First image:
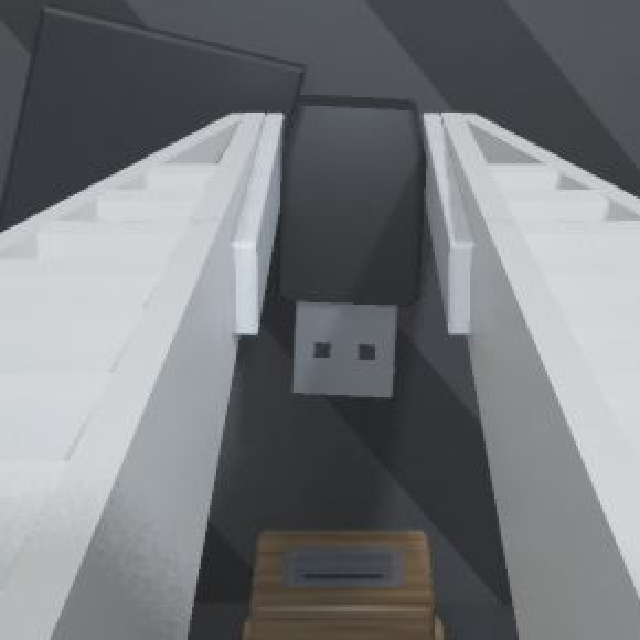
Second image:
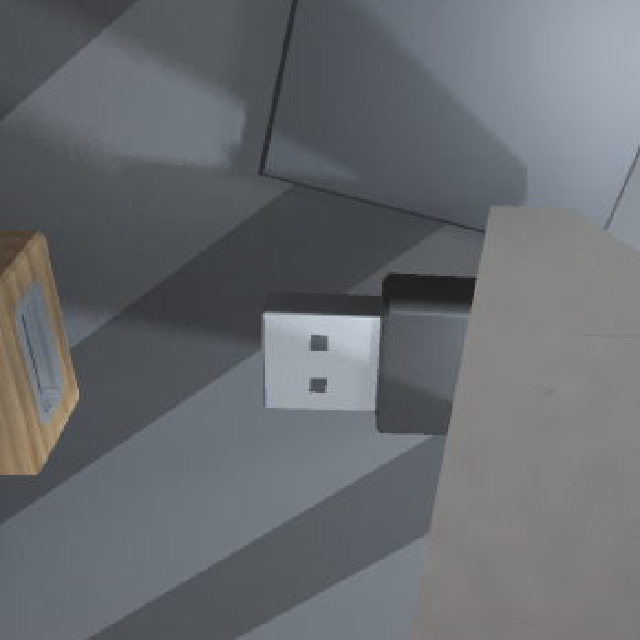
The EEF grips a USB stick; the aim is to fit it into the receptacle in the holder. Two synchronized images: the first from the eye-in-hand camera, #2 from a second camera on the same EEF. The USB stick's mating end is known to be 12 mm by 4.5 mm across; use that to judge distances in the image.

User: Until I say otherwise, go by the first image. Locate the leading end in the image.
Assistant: [342, 388]
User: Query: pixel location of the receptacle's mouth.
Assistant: [342, 566]
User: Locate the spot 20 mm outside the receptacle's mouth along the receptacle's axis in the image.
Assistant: [342, 414]
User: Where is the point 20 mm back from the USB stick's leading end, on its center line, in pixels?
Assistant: [350, 227]
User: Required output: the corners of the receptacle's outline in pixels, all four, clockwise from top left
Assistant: [293, 553], [392, 553], [393, 579], [291, 579]
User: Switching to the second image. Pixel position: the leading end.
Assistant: [264, 350]
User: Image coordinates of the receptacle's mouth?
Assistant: [41, 353]
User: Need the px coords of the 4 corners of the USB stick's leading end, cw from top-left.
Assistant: [266, 289], [267, 384], [263, 409], [262, 312]
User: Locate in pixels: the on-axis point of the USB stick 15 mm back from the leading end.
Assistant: [407, 355]
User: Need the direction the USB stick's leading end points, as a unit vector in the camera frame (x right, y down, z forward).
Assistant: [-0.99, -0.04, -0.11]
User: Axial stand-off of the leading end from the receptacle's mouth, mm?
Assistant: 22.5 mm
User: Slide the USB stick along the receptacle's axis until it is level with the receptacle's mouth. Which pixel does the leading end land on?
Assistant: [46, 345]
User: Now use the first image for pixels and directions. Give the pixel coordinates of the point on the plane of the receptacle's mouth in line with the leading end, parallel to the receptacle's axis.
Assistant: [342, 557]
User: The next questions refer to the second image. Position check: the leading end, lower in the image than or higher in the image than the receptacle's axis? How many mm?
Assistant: Higher, 0.9 mm
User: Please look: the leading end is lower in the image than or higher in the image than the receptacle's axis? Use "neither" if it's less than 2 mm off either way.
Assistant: neither
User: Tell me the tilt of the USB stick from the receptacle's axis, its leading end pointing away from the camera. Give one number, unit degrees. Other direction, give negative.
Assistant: -4
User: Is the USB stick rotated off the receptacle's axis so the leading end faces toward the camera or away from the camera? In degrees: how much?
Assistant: Toward, 4 deg
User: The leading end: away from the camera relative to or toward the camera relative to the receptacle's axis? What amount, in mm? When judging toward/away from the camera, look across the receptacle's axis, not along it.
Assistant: Away, 1.3 mm
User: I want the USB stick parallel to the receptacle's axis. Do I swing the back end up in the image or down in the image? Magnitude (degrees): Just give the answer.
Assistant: Up, 1 deg
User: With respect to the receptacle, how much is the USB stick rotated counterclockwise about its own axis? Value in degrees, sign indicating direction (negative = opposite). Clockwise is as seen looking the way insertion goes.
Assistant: 0
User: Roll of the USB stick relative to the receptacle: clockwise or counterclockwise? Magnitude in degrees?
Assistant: 0 deg
